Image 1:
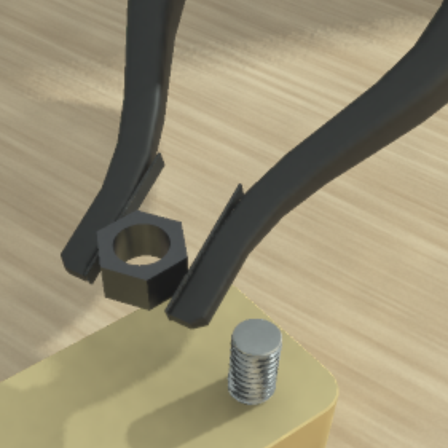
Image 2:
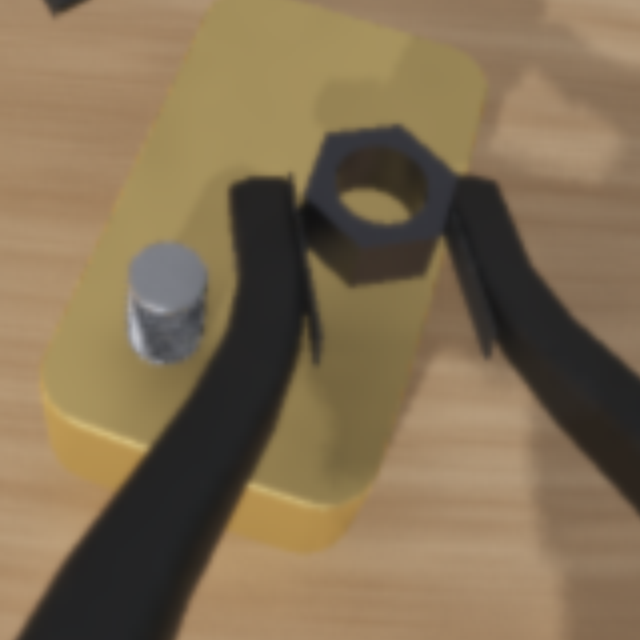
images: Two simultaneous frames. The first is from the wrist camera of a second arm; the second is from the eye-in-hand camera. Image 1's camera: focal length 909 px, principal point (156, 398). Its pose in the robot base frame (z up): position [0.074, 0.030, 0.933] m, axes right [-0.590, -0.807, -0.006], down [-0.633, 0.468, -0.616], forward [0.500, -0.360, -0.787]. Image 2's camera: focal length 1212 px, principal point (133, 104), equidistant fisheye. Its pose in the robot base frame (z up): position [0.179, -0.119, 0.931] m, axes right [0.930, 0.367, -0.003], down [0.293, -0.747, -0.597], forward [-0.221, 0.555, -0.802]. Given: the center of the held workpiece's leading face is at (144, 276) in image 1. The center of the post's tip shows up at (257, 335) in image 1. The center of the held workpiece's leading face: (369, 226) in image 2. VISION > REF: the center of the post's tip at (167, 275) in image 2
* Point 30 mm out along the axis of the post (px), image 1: (272, 213)
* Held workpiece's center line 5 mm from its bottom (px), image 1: (142, 257)
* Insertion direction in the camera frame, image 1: [0.01, 0.62, 0.79]
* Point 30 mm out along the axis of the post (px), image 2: (174, 128)
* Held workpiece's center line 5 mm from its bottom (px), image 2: (376, 201)
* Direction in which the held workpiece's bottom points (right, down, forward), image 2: [-0.02, 0.64, 0.77]
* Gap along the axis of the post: 6.1 mm
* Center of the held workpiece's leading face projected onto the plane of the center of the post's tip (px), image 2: (361, 252)
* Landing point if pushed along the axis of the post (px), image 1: (145, 298)
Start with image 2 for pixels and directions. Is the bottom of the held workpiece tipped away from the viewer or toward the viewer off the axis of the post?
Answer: Toward
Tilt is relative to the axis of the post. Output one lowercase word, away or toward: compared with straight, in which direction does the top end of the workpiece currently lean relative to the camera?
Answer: away
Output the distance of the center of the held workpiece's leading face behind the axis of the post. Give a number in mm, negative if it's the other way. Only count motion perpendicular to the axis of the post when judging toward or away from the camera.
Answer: 7.9
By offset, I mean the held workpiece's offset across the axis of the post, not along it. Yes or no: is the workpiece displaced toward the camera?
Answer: No
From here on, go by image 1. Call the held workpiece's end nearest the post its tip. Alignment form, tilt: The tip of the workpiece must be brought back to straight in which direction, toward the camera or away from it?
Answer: The tip must be brought back 2.3° toward the camera.
